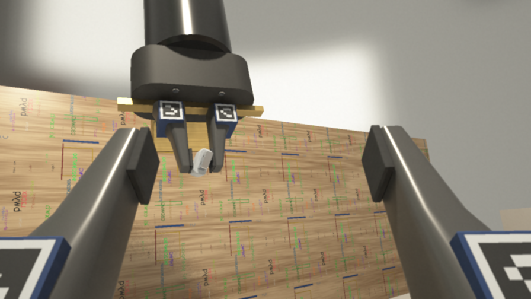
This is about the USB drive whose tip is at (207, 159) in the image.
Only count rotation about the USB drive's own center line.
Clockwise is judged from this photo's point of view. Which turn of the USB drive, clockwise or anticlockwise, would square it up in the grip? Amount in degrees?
anticlockwise, 22.5°

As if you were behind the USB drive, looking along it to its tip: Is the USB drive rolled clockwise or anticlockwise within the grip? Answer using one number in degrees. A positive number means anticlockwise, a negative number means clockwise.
22.5

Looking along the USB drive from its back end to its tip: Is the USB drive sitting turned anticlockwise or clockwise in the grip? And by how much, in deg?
anticlockwise, 22.5°
